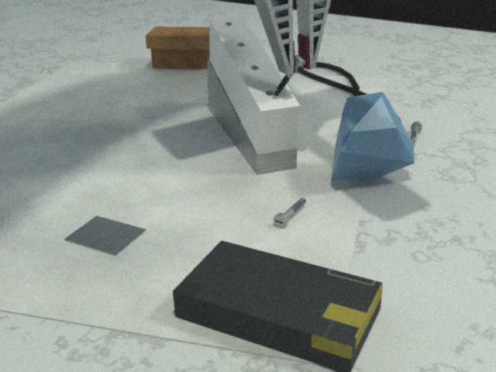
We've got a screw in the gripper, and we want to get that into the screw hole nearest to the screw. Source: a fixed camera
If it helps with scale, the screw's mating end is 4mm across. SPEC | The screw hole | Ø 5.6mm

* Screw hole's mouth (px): (270, 93)
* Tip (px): (275, 95)
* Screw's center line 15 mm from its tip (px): (289, 74)
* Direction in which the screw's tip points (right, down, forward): [-0.54, 0.74, 0.40]
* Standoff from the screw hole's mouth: 0.0022 m
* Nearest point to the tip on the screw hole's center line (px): (270, 90)
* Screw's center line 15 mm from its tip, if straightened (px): (277, 73)
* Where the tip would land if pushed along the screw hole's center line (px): (274, 98)
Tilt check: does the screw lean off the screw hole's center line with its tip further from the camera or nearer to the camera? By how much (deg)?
16° nearer
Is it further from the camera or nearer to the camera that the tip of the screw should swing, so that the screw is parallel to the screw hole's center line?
Further
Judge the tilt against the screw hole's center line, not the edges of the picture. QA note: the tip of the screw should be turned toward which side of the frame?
Right
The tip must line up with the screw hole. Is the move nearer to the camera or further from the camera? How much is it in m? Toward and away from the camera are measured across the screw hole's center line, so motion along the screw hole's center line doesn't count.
0.0048 m further
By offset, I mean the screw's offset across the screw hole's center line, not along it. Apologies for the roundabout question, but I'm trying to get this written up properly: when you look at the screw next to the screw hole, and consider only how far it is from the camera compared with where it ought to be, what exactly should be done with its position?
Move it farther from the camera
